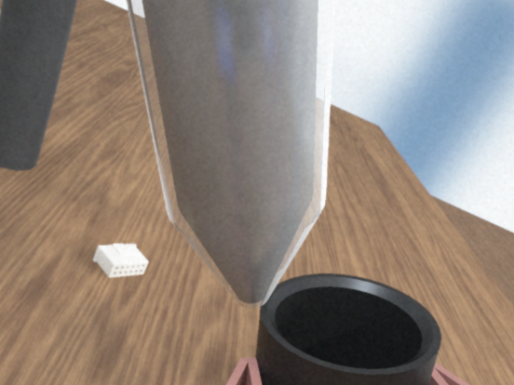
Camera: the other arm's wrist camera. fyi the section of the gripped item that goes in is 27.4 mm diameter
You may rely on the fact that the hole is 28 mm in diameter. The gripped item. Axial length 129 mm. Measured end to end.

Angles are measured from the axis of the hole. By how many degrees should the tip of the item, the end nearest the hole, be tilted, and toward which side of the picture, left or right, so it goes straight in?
5° to the left
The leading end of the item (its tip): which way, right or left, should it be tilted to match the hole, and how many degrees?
Left, 5°
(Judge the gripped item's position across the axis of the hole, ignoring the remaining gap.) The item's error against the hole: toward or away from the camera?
Away
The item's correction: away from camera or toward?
Toward the camera.
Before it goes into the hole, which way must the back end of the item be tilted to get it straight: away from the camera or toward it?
The back end must be tilted 14° away from the camera.
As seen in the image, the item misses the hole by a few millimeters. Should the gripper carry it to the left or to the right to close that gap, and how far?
To the right, 19.1 mm
